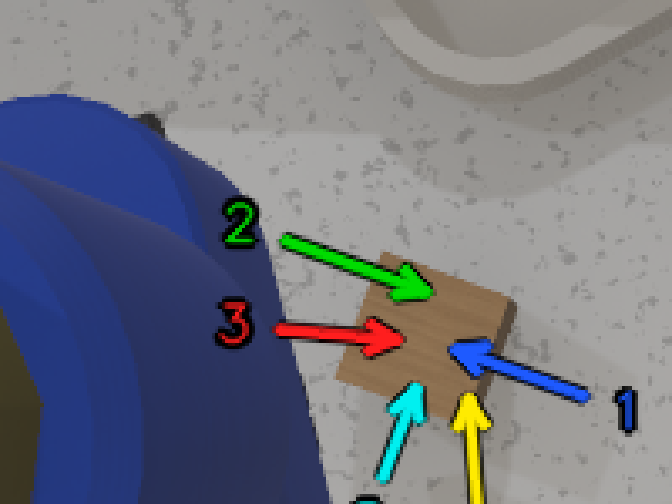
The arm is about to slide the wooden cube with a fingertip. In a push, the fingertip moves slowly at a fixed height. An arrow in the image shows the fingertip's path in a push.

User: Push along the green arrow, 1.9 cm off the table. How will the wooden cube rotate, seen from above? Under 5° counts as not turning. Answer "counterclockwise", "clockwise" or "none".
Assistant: clockwise
